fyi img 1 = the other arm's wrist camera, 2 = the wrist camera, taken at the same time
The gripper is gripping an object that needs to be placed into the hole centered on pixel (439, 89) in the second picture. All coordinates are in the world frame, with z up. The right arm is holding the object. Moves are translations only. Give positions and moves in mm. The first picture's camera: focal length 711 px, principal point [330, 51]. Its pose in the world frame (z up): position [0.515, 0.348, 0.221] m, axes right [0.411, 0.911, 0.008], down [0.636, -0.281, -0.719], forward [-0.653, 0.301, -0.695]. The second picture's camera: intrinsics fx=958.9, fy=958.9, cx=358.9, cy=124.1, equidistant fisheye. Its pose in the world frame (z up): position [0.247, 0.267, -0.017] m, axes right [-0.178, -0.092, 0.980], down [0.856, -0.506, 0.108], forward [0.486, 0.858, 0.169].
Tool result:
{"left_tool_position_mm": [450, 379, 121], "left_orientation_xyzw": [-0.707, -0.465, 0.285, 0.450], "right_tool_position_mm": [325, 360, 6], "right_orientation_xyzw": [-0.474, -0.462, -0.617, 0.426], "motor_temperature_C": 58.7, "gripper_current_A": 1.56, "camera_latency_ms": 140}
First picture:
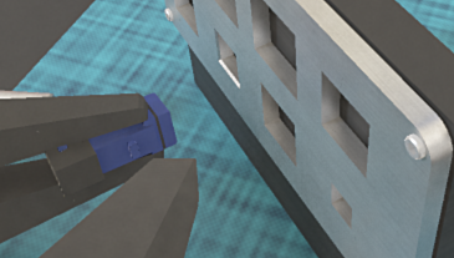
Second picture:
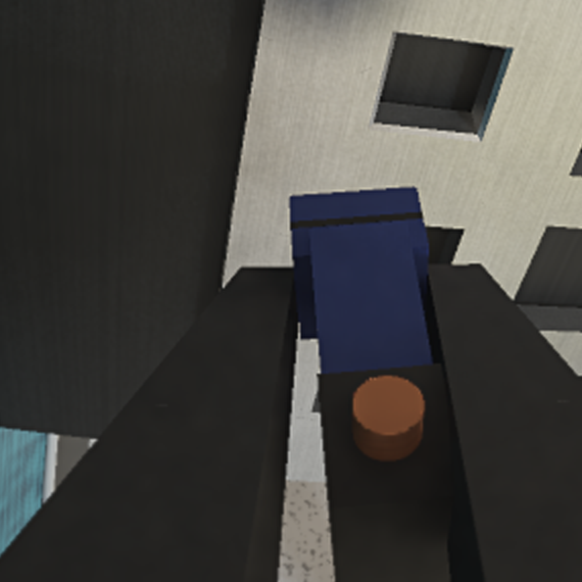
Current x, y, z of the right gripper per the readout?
[325, 360, 6]
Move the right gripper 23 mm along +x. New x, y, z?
[348, 360, 6]
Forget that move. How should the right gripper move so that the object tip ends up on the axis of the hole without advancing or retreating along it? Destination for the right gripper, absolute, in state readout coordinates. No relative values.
[322, 360, 21]
